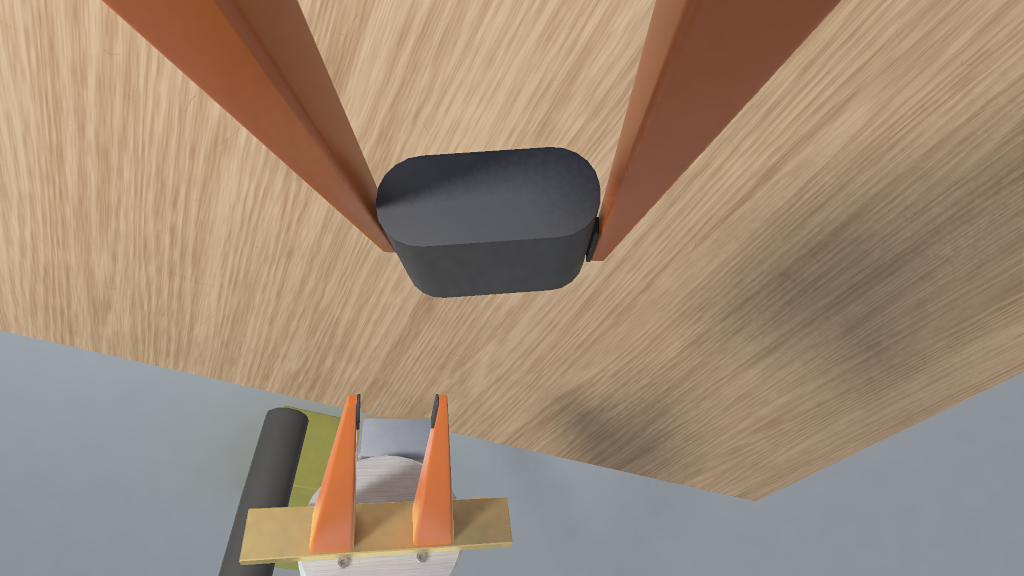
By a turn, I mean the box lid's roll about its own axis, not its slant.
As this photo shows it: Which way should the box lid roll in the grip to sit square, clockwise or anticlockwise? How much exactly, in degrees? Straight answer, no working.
7° clockwise
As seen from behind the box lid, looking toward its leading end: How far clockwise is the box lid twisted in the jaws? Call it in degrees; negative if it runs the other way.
-7
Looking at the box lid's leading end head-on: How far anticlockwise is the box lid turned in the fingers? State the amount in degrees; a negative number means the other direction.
-7
